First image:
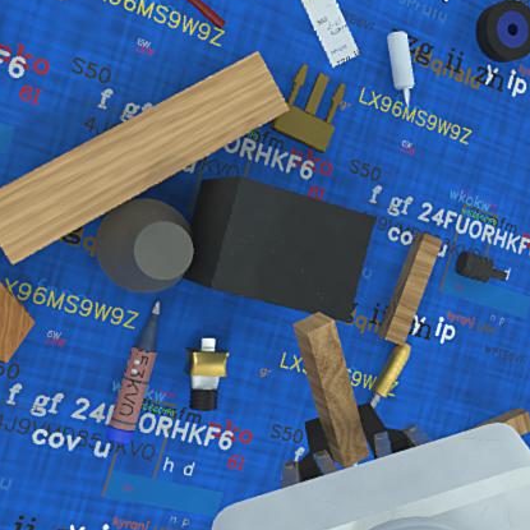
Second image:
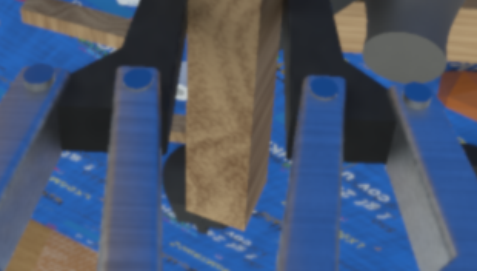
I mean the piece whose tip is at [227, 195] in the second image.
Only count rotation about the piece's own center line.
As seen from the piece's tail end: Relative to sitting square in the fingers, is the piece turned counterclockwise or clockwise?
Clockwise
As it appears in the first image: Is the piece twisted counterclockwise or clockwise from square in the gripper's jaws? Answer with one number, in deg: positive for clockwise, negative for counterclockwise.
-20
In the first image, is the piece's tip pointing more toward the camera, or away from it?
Toward
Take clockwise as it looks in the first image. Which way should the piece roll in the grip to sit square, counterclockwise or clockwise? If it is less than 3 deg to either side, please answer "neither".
Clockwise
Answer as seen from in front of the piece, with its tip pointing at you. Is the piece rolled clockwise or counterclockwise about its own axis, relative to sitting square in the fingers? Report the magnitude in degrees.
20 deg counterclockwise
